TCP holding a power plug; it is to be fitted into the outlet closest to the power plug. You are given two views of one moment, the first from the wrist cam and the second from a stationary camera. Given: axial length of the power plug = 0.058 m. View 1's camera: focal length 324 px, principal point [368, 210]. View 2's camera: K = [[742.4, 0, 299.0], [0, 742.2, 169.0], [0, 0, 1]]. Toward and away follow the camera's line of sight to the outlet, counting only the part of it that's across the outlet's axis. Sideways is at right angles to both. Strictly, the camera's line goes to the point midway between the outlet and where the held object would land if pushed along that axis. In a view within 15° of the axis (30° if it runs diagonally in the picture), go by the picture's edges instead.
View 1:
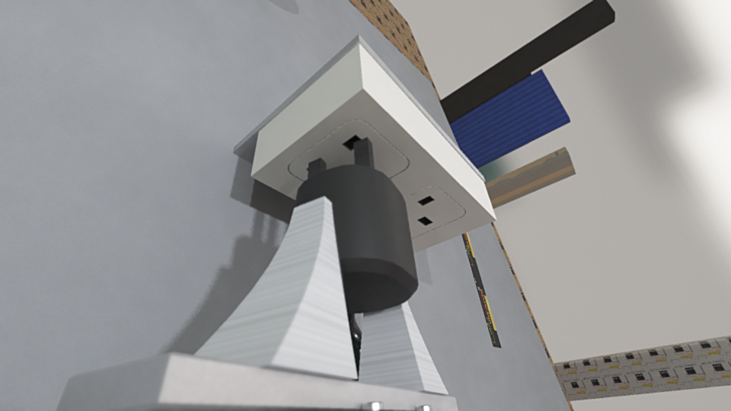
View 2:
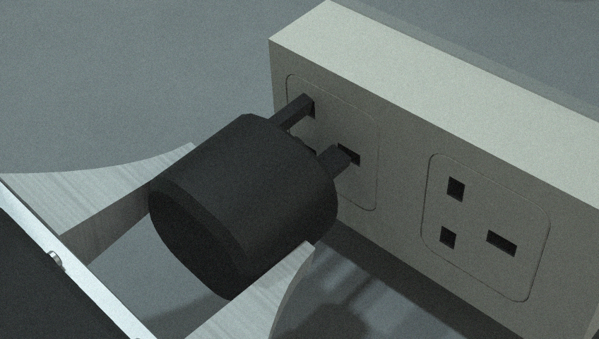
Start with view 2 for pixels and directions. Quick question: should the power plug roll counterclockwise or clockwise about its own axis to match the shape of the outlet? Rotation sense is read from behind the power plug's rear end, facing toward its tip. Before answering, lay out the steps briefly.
Across its tip, its midline runs from [299, 120] to [351, 161]
Matched to the outlet, that would run from [299, 125] to [352, 156]
So it's rolled about 12° clockwise
Answer: Counterclockwise
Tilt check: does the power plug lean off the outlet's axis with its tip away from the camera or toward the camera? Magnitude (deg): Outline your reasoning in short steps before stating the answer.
If it were straight, the power plug would be seen about 57° from end-on
It's seen about 57° from end-on
Its rear end leans 57 - 57 = 0°
Answer: 0°
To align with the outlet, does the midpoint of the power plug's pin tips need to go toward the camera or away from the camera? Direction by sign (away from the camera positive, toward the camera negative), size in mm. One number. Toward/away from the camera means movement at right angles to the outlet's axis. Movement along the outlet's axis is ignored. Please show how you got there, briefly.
View 2: tip at [325, 140], outlet at [331, 144]
View 1: tip at [351, 165], outlet at [349, 167]
Let g be the gap along the axis, d the offset away from view 2's camera, and s the offset downward in view 2
s ≈ -2.4 mm
In view 2 it looks 0.7 mm out along the axis: 0.84 g + 0.55 d = 0.7
In view 1 it looks 0.8 mm across the axis (right is positive): -0.99 d + 0.11 s = 0.8
Solving: g = 1.5 mm, d = -1.1 mm
Answer: 1.1
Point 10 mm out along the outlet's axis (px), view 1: [349, 184]
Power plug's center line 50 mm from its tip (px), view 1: [356, 272]
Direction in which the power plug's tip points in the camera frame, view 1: [-0.07, -0.83, 0.56]
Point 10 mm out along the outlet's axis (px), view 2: [311, 161]
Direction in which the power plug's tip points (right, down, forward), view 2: [0.67, -0.55, 0.50]
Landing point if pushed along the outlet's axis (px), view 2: [328, 137]
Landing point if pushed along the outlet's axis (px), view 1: [350, 163]
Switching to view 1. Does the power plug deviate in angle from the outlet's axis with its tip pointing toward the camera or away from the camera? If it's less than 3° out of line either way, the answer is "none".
none
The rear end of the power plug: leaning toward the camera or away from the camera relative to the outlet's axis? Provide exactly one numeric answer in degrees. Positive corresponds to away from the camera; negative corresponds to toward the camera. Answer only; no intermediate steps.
0
